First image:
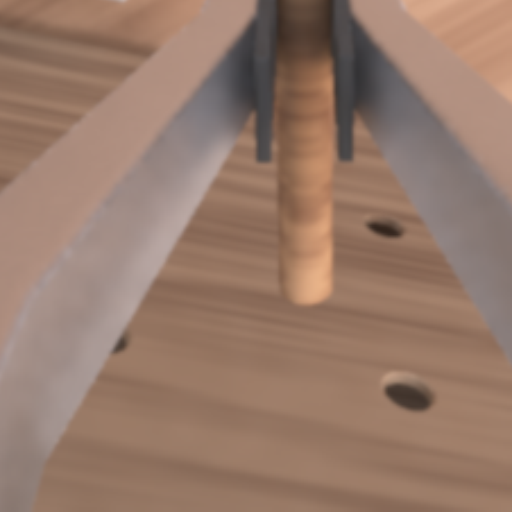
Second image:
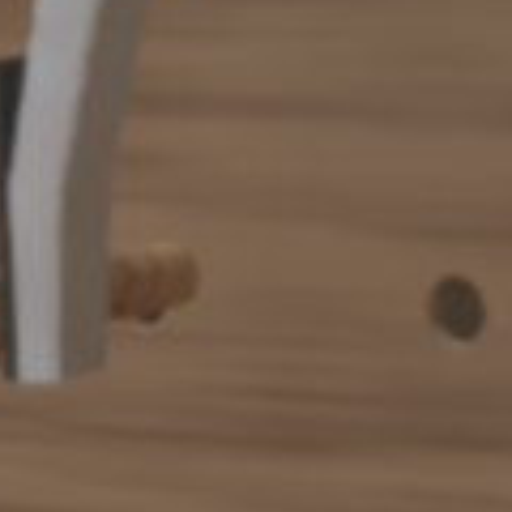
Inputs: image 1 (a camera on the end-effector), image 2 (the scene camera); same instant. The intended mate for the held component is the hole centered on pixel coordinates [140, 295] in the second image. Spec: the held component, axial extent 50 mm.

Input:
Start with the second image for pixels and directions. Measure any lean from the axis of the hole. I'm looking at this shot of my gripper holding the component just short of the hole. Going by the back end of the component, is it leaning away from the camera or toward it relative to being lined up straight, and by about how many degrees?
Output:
Toward the camera, 13°
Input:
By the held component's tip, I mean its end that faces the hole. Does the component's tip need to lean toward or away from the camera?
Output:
It needs to lean toward the camera.
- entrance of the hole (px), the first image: [408, 390]
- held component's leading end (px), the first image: [305, 291]
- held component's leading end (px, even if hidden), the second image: [172, 273]
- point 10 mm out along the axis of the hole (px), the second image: [86, 306]
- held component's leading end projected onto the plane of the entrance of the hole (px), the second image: [268, 255]
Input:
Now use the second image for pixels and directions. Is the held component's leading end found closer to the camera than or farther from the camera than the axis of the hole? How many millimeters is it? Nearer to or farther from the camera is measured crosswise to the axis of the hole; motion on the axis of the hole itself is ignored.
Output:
21.1 mm closer
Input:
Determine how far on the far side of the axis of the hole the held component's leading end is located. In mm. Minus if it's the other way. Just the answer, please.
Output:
-21.1
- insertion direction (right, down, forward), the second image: [0.75, -0.07, 0.66]
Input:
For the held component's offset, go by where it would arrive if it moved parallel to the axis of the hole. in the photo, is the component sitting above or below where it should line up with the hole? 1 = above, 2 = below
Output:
1
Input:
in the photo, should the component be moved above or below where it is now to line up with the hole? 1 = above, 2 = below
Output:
2
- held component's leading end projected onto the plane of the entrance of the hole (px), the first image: [279, 392]
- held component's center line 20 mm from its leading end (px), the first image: [304, 166]
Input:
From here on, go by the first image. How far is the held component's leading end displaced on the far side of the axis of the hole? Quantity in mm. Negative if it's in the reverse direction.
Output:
-10.1
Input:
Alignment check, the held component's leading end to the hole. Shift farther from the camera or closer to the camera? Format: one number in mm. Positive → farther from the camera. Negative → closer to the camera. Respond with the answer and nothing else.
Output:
10.1
